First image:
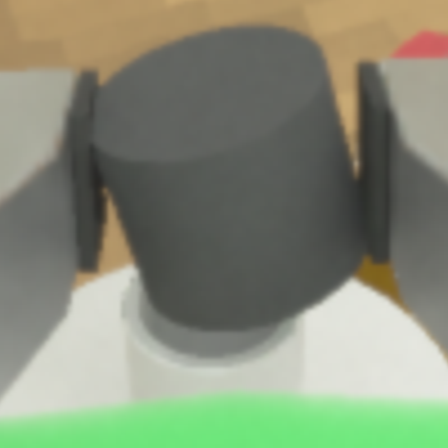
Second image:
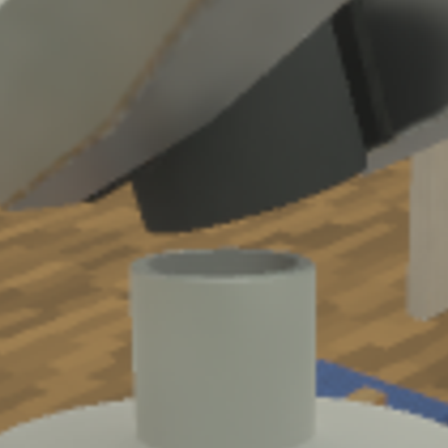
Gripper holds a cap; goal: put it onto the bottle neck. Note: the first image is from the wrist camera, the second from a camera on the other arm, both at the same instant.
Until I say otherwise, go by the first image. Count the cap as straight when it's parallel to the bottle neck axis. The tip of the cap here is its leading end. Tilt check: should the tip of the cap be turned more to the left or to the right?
left
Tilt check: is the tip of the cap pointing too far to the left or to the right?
right
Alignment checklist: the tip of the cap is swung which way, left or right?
right
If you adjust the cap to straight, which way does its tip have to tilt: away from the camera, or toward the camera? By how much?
Away from the camera, 9 degrees
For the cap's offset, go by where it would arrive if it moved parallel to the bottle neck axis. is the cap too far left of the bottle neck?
no
